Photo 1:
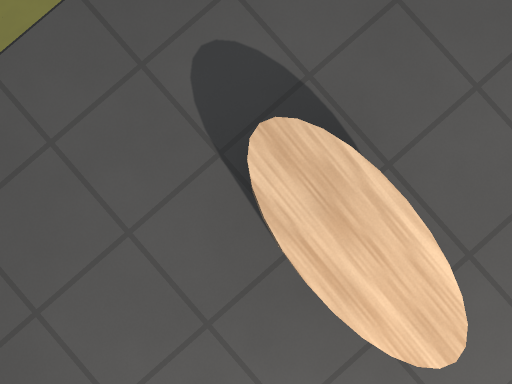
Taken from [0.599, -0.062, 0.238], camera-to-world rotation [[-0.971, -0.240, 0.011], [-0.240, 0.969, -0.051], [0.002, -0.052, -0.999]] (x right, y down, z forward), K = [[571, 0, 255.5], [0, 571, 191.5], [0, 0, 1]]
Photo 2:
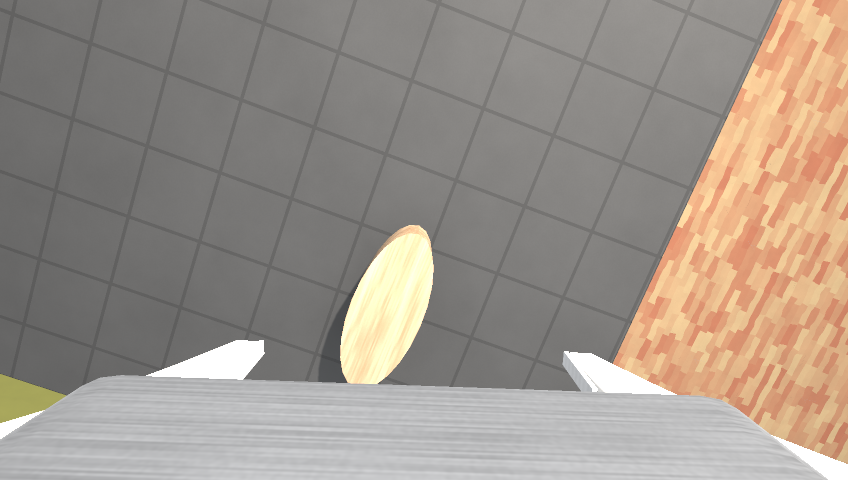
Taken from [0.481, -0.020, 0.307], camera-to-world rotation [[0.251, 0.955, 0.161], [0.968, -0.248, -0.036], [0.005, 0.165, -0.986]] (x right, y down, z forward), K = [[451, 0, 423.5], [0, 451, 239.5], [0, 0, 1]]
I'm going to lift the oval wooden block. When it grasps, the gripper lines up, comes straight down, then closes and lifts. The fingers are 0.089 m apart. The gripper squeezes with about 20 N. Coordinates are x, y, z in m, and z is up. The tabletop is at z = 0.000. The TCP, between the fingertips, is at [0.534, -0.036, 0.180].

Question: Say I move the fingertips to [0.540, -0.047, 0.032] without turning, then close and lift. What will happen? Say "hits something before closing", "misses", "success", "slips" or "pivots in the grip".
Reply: success

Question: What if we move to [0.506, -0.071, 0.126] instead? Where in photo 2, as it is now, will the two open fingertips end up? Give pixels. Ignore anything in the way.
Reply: [206, 253] and [424, 261]

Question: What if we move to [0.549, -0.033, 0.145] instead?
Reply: [315, 344] and [550, 352]

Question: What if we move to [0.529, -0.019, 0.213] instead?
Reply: [278, 368] and [676, 382]

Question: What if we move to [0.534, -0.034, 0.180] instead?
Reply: [268, 345] and [566, 356]
